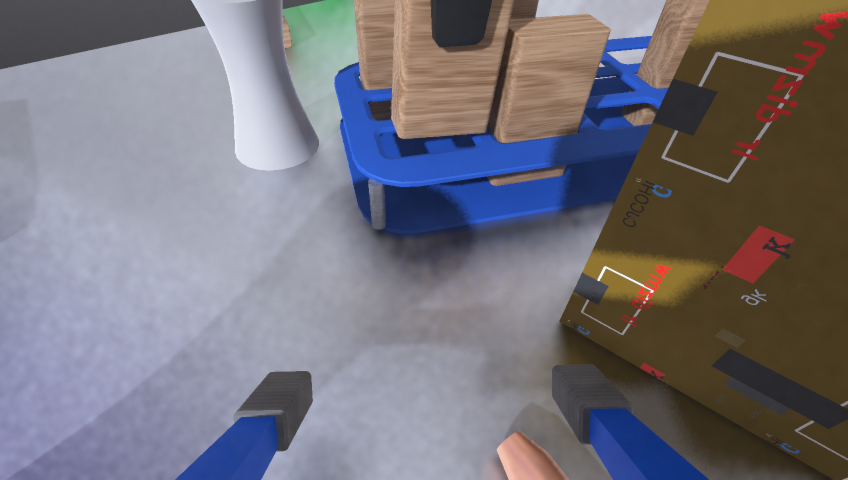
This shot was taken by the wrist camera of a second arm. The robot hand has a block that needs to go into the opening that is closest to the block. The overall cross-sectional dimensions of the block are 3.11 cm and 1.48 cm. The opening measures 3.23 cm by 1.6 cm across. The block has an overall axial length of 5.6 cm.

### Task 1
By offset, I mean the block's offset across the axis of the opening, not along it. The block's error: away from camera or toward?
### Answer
Away from the camera.

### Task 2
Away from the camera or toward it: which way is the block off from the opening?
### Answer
away

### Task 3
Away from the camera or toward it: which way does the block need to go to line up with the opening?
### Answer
toward

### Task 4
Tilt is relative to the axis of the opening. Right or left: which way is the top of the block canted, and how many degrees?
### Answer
Right, 3 degrees

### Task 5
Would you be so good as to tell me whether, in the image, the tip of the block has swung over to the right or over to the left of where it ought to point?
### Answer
It has swung 3° over to the left.

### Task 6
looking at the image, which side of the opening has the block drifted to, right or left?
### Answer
right
